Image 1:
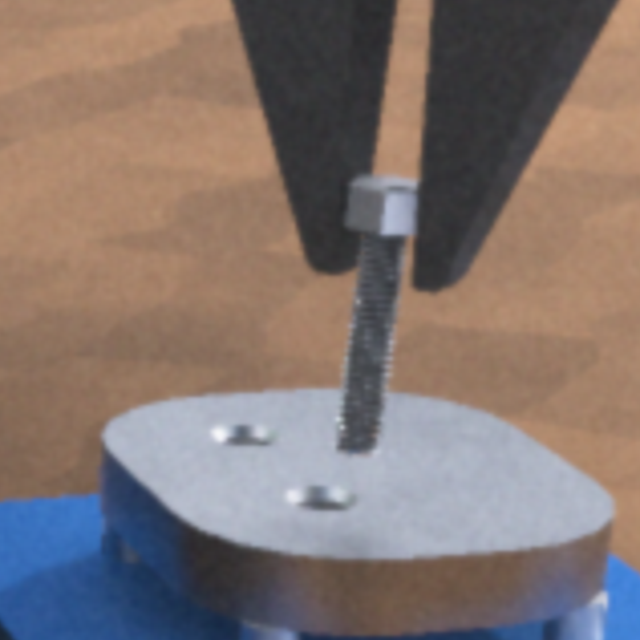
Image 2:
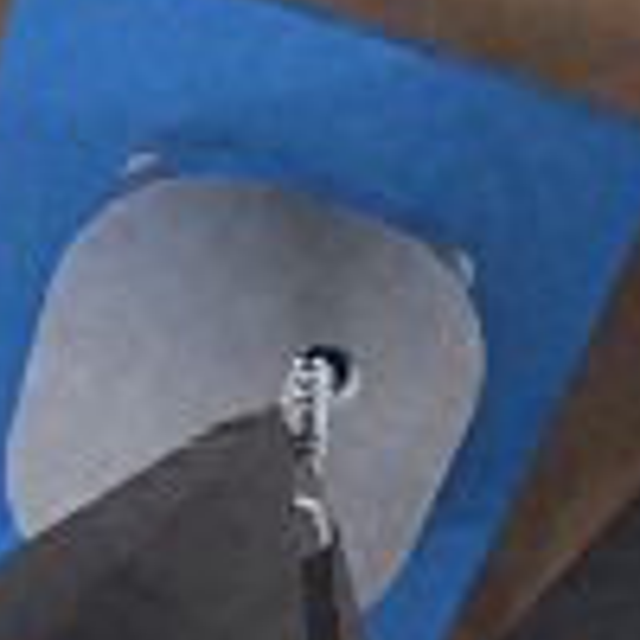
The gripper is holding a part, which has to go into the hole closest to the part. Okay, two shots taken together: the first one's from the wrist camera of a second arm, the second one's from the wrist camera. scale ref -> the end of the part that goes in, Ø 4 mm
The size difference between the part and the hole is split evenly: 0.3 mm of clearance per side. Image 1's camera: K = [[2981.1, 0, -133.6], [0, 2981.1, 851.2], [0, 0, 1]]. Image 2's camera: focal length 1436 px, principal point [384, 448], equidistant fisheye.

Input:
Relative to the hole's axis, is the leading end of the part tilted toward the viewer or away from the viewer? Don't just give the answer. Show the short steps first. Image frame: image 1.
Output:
If it were straight, the part would be seen about 73° from end-on
It's seen about 77° from end-on
Its back end leans 77 - 73 = 4° away from the viewer, so its leading end points toward the viewer
Answer: Toward

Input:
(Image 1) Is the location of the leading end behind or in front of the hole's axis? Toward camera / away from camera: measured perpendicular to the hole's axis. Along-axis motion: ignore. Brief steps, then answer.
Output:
Image 1: leading end at [355, 451], hole at [323, 498]
Image 2: leading end at [312, 377], hole at [323, 376]
Let g be the gap along the axis, d the offset away from image 1's camera, and s the offset to the right in image 1
s ≈ 2.4 mm
In image 1 it looks 4.1 mm out along the axis: 0.95 g + 0.31 d = 4.1
In image 2 it looks -1.0 mm across the axis (right is positive): -0.68 d - 0.73 s = -1.0
Solving: g = 4.7 mm, d = -1.1 mm
Answer: In front

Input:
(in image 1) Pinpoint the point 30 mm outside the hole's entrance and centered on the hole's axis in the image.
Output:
[353, 142]

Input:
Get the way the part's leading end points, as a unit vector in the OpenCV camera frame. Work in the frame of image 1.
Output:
[-0.07, 0.93, 0.36]

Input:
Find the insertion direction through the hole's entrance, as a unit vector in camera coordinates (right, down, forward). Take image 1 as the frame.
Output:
[-0.01, 0.90, 0.43]

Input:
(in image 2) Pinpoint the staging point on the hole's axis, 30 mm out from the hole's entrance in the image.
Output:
[323, 579]

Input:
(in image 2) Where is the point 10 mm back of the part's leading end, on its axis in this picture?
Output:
[299, 440]

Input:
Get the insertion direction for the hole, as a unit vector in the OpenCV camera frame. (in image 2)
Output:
[-0.03, -0.51, 0.86]

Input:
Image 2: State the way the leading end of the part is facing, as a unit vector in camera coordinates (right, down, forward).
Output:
[0.05, -0.53, 0.85]

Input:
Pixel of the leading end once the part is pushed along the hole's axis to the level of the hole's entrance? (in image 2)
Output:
[312, 351]

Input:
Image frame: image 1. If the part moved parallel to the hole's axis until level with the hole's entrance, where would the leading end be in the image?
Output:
[351, 504]
